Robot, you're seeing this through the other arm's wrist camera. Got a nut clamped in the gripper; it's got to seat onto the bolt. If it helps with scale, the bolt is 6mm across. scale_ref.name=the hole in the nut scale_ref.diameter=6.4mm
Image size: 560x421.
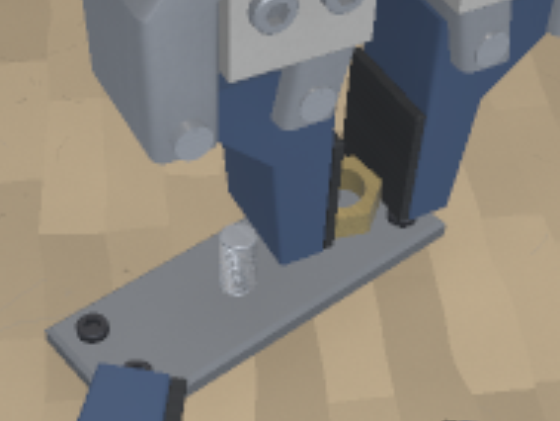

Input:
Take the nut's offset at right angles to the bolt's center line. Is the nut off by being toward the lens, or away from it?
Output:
Toward the lens, 9.0 mm.

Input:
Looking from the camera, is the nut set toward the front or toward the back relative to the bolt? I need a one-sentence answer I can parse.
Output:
It is set toward the front.

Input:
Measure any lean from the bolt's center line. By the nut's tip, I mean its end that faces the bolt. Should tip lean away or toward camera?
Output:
toward

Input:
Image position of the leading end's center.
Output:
x=341, y=208

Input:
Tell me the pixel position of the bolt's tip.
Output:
x=238, y=235

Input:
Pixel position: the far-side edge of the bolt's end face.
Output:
x=239, y=222

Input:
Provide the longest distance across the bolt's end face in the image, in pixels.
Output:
37 px

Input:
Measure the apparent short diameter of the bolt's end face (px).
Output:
27 px

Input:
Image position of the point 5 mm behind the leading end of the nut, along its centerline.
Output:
x=341, y=188

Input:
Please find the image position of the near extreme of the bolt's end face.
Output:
x=236, y=249

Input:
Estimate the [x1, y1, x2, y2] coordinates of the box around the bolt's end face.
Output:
[219, 222, 256, 248]

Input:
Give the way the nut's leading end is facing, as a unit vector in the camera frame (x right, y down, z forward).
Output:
[0.09, 0.51, 0.85]

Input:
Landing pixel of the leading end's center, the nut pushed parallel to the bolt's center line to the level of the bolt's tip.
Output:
x=332, y=284
